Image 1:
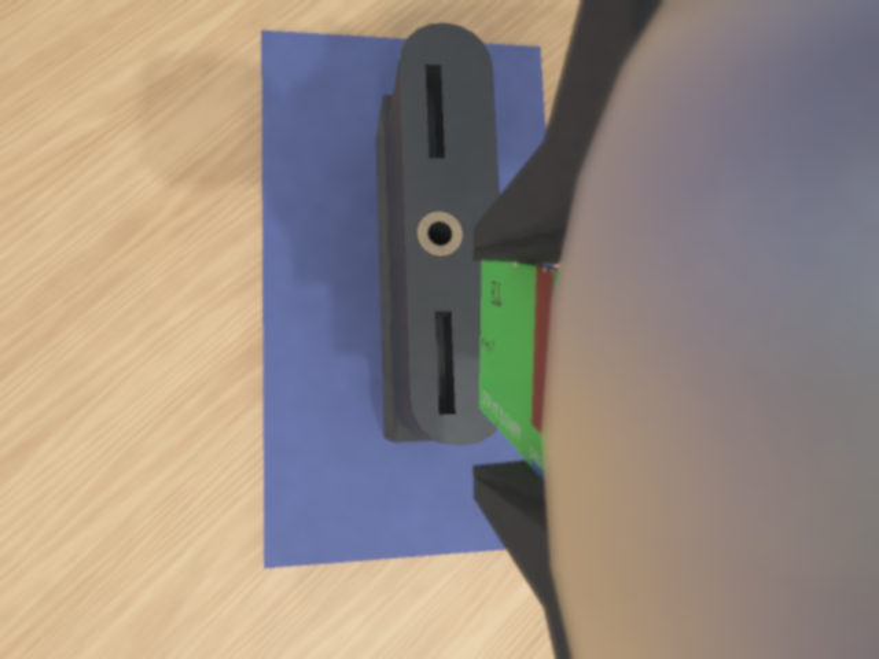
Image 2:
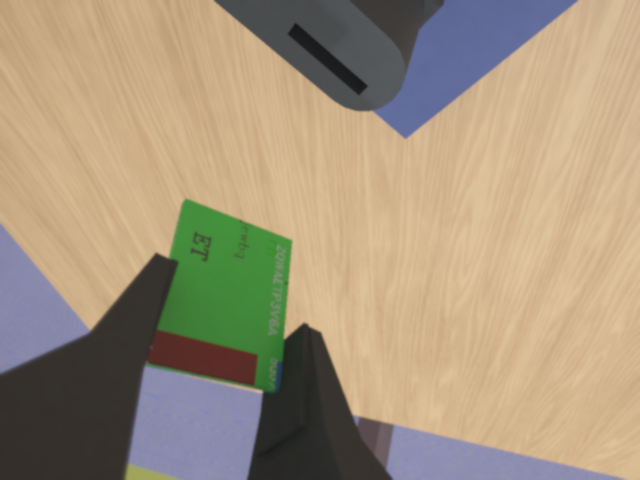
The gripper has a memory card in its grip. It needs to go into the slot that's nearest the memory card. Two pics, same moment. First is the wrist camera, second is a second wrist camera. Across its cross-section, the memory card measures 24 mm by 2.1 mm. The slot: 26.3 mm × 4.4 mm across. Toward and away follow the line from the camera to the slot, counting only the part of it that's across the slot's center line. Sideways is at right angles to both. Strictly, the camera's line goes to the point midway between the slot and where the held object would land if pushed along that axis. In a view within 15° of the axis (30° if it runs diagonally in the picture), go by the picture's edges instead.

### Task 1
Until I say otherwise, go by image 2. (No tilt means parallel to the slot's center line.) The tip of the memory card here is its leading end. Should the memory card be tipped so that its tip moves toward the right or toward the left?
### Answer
Its tip should move toward the right.

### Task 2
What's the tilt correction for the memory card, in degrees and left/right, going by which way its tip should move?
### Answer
15° right

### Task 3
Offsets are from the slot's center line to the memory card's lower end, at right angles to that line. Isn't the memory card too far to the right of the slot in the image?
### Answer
No

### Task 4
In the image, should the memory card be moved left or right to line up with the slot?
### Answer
Right

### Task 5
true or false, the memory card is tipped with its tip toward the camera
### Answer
true

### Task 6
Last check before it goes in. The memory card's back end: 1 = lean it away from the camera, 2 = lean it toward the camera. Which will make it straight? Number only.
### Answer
2

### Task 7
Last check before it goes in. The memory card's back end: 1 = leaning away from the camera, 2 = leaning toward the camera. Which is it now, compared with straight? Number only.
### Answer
1

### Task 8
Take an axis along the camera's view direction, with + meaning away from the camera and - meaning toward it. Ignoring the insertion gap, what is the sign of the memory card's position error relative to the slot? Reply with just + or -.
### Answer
+
